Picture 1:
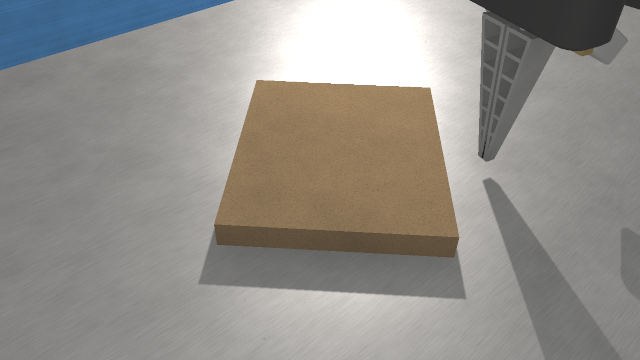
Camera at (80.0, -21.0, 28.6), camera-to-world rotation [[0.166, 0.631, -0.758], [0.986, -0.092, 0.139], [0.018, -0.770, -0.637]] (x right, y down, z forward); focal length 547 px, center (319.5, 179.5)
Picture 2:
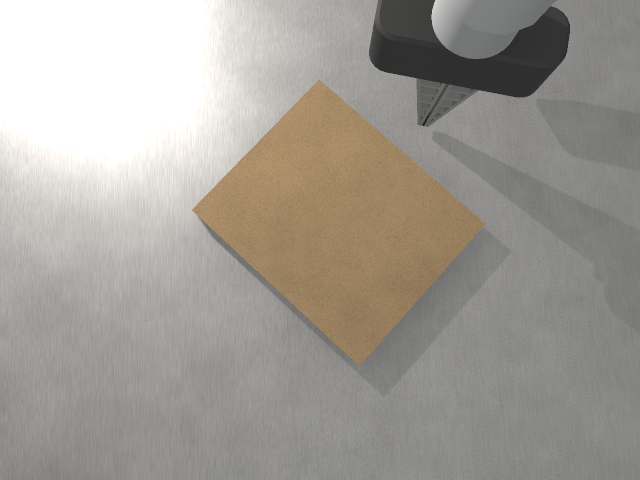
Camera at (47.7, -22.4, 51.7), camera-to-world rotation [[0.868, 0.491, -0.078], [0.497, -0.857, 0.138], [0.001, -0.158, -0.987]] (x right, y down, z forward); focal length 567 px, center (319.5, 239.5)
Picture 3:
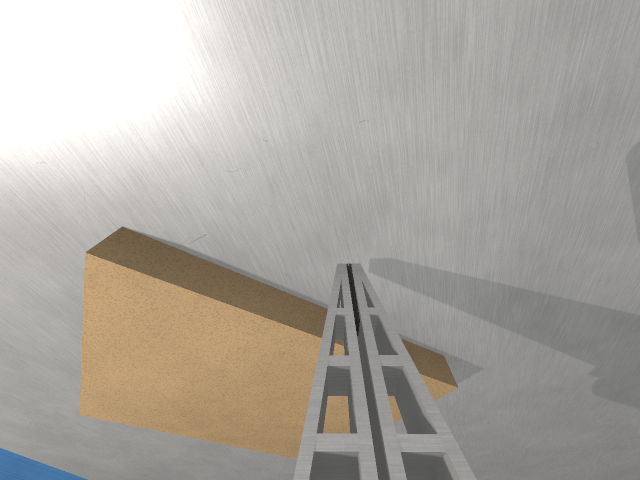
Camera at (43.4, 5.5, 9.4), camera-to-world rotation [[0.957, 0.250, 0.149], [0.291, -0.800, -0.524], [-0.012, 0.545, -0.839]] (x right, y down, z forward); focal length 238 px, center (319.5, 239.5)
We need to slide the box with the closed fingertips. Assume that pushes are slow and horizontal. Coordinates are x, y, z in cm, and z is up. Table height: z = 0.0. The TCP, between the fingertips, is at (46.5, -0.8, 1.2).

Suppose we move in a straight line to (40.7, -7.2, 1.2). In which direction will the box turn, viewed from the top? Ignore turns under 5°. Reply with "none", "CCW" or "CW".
CCW

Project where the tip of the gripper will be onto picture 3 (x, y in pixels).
(208, 330)

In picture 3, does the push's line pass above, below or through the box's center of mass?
Above it
